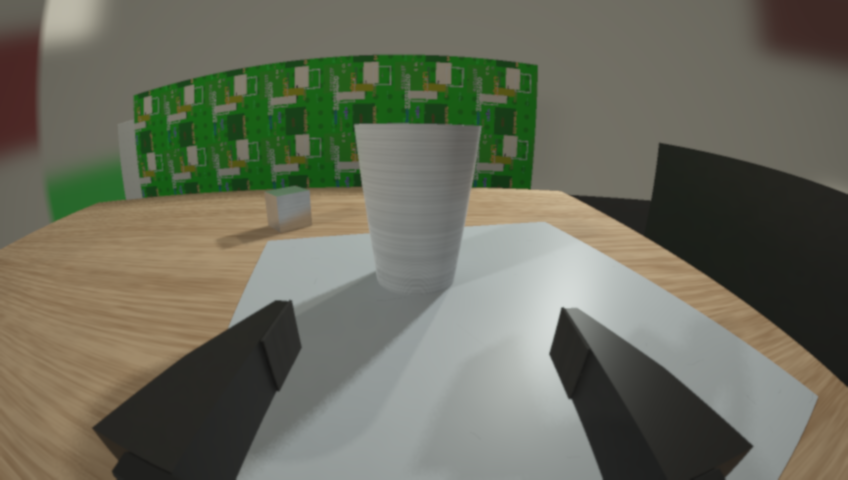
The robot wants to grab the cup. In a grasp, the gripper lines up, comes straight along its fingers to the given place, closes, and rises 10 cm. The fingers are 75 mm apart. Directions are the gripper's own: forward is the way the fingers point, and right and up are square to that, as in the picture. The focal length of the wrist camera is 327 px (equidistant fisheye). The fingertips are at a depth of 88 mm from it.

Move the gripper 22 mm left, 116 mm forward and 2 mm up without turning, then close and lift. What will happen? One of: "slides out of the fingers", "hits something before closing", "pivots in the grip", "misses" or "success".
hits something before closing
